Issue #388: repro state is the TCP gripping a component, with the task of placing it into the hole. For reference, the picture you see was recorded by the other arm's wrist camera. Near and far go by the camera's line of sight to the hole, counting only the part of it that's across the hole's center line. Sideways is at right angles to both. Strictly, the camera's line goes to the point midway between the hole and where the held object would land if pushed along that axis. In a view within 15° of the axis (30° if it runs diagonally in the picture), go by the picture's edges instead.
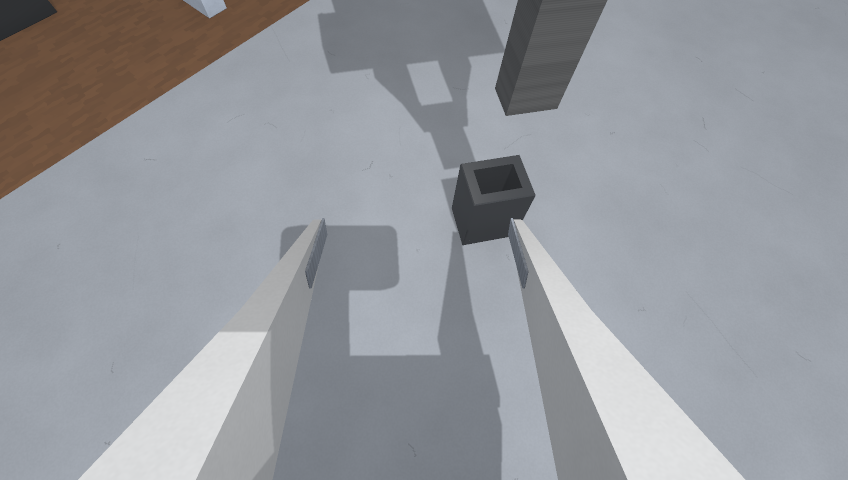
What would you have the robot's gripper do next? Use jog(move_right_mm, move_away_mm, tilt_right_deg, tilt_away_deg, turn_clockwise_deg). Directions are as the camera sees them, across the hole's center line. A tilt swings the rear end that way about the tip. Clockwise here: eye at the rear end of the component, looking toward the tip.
jog(0.0, 0.0, 0, 0, 0)

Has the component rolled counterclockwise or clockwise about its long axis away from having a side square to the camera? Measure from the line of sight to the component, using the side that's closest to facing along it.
counterclockwise

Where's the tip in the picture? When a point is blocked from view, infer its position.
(525, 99)

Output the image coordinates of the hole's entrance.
(497, 178)

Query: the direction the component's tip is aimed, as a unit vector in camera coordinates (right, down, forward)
[-0.04, 0.44, 0.90]

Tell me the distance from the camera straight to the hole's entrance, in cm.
16.2 cm

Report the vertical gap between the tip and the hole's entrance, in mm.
41

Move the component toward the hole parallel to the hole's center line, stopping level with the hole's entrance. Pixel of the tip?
(497, 178)

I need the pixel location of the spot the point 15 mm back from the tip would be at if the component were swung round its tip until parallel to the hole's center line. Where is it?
(540, 57)
